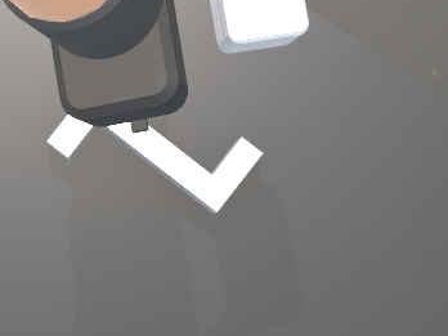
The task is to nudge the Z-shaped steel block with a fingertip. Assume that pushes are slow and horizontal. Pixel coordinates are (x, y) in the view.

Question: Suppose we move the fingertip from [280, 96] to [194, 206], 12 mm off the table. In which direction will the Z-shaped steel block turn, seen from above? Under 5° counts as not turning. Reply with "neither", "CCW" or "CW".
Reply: CW
